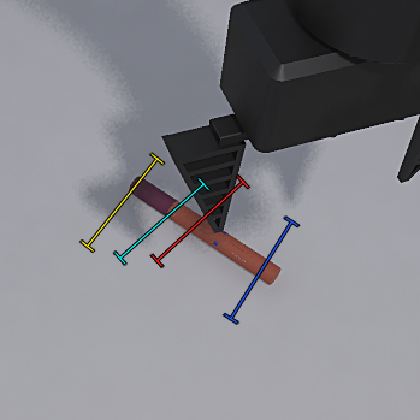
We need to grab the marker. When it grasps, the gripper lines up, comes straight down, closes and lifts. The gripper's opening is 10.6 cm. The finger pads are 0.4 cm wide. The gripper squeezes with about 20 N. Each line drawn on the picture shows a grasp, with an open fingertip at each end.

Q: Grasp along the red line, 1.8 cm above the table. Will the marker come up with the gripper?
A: No.
